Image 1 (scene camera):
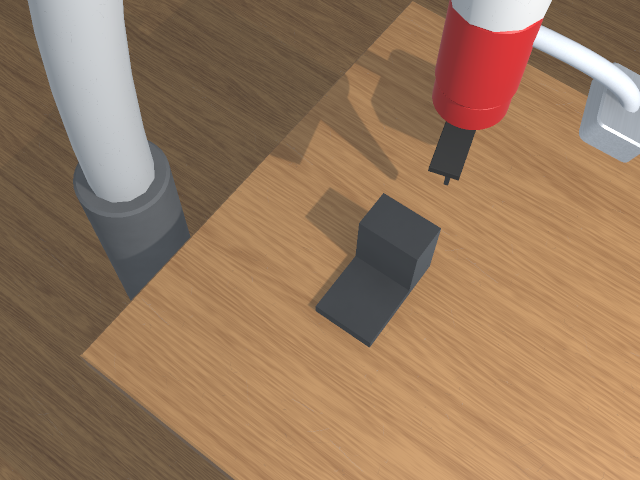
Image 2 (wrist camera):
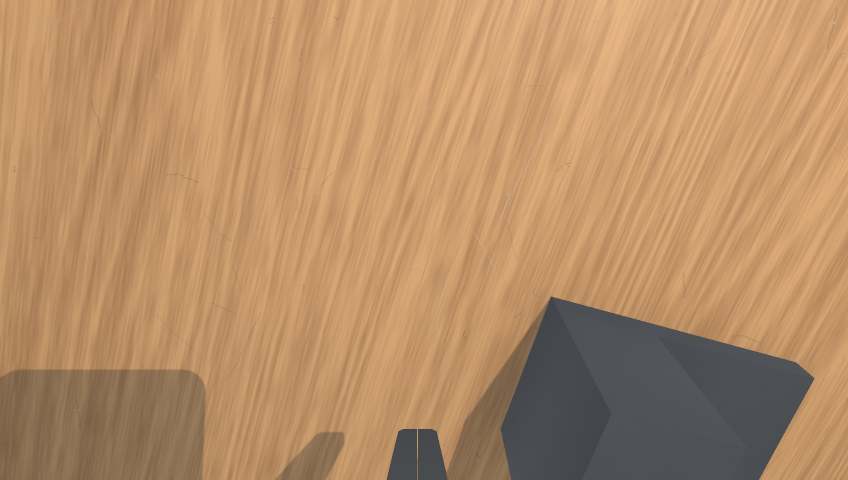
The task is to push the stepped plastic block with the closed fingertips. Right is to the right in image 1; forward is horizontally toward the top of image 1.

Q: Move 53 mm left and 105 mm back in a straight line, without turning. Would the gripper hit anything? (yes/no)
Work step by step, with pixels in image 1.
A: Path of the gripper's tip: [446, 181] to [390, 293]
Height above the table: 69 mm to 69 mm
After 39 mm, a finger hits the stepped plastic block at [425, 218].
Answer: yes
